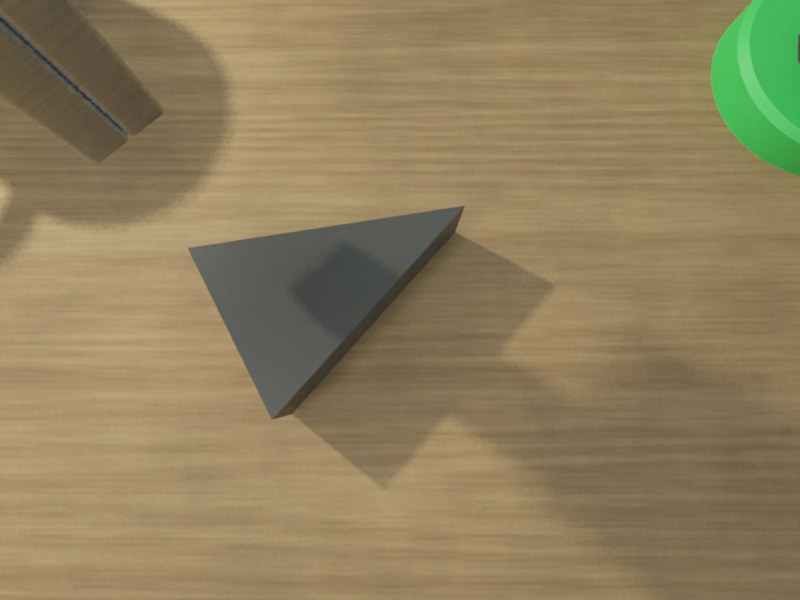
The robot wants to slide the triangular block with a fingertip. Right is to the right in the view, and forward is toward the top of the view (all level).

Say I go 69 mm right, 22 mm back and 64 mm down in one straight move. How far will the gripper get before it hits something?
About 67 mm
